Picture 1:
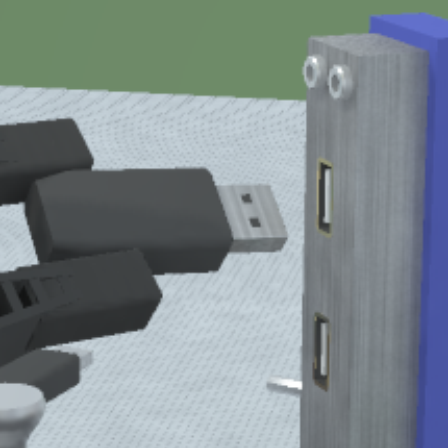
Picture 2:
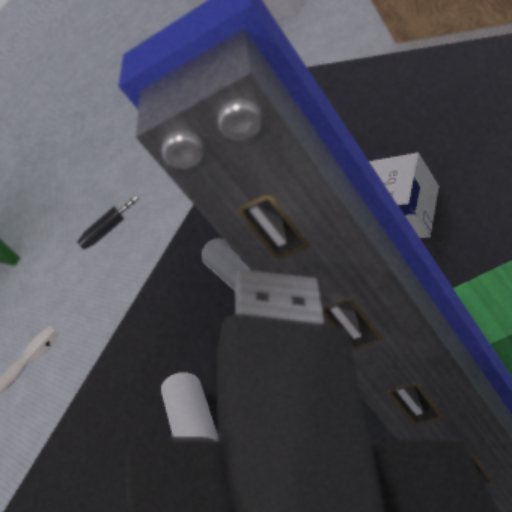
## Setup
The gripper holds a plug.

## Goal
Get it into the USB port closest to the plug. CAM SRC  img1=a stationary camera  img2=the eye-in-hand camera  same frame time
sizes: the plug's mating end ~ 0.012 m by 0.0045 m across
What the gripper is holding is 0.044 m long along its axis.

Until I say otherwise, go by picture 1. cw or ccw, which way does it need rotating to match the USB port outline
cw

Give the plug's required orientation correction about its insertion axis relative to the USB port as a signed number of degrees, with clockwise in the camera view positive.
52°

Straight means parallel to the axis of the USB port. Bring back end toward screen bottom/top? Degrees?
Toward screen bottom, 4°

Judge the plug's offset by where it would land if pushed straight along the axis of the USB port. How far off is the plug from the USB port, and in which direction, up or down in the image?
2.6 mm down

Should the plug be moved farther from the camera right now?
No

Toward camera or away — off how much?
3.3 mm away from the camera.
